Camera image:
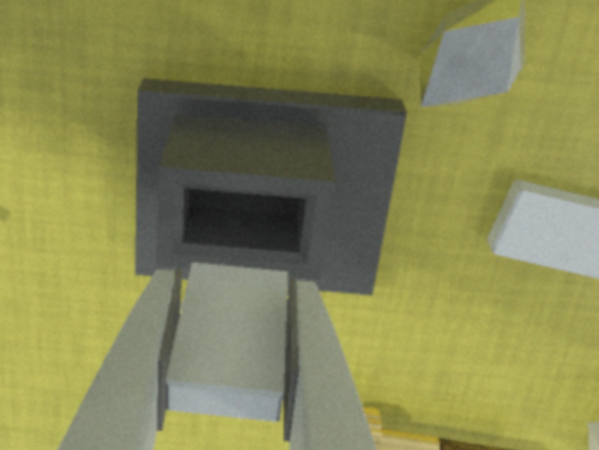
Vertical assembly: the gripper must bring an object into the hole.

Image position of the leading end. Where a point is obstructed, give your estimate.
[238, 278]
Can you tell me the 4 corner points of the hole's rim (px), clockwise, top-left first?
[183, 191], [307, 202], [299, 257], [180, 247]
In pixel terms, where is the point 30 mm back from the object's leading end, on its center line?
[227, 372]
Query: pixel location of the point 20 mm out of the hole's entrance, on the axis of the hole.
[239, 271]
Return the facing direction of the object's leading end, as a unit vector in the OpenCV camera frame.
[0.09, -0.50, 0.86]
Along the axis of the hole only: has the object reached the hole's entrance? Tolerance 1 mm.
No
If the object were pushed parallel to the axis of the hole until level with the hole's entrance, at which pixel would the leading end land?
[241, 245]
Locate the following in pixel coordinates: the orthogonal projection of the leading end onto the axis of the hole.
[240, 257]
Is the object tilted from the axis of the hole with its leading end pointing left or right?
Right
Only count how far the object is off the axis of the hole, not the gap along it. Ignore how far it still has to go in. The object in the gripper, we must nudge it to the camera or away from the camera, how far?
To the camera, 5.4 mm.
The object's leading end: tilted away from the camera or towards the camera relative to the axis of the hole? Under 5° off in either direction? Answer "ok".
ok
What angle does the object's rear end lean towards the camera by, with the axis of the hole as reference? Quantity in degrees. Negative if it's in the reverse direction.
-2
